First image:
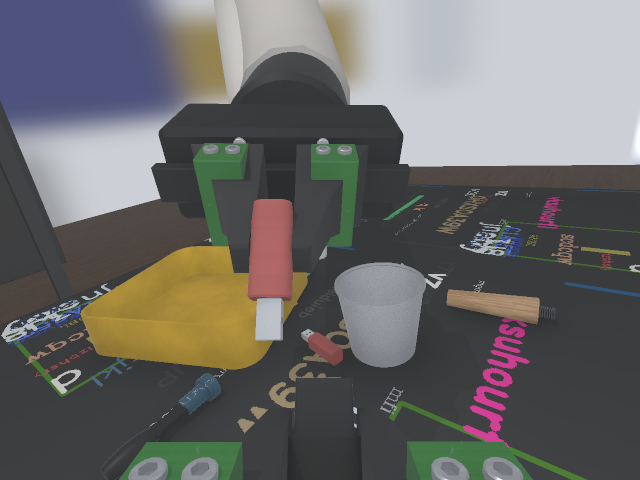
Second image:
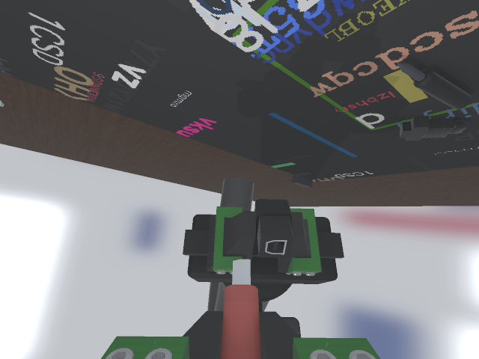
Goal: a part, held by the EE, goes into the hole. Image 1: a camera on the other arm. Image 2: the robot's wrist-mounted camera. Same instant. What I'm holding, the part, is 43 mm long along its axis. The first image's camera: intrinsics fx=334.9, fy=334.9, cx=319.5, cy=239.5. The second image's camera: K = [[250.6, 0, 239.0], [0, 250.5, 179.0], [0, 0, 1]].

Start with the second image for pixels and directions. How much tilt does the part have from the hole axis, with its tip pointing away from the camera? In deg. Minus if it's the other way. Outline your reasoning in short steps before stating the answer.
Tip at [241, 264]
30 mm back along its center line: [240, 343]
If it were straight, that would be at [241, 340]
The difference has a component of 3.5 px away from the camera
At about 1.3 px/mm, that's 3.5 / 1.3 = 2.7 mm
Its tail end leans asin(2.7 / 30) = 5° that way, so its tip points towards the camera
=> -5
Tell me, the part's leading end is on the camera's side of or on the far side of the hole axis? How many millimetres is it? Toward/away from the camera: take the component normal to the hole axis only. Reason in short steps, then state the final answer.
The second image: tip at [241, 264], hole at [275, 247]
The first image: tip at [269, 340], hole at [324, 378]
Let g be the gap along the axis, d the offset away from the second image's camera, and s the offset to the right in the second image
s ≈ -15.9 mm
In the second image it looks 5.4 mm out along the axis: 0.78 g + 0.63 d + 0.05 s = 5.4
In the first image it looks 10.3 mm out along the axis: 1.0 g = 10.3
Solving: g = 10.3 mm, d = -2.9 mm
=> 2.9 mm to the camera's side
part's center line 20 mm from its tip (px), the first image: [271, 273]
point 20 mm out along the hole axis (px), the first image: [323, 306]
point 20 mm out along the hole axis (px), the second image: [281, 286]
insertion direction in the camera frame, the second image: [0.01, -0.58, 0.81]
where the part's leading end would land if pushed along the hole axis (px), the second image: [241, 245]
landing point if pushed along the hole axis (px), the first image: [267, 378]
